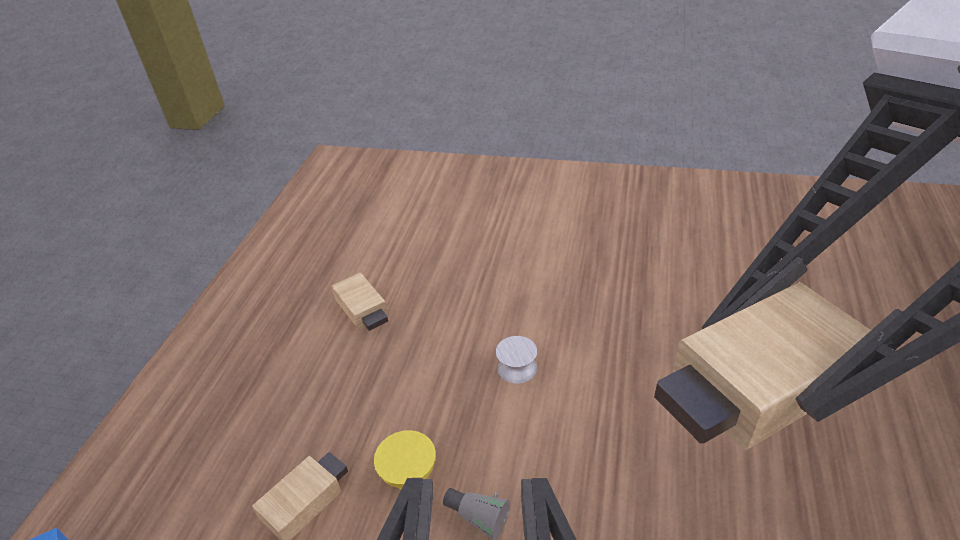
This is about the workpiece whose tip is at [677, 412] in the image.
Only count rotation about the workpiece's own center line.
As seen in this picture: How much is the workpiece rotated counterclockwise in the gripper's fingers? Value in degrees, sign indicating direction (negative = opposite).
-12
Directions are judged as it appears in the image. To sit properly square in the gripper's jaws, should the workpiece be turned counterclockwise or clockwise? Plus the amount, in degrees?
Counterclockwise, 12°
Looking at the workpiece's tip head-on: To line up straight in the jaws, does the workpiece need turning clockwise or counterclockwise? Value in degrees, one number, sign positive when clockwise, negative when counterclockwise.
-12
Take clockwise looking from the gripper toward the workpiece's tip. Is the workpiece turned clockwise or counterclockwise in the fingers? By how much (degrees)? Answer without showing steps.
Counterclockwise, 12°
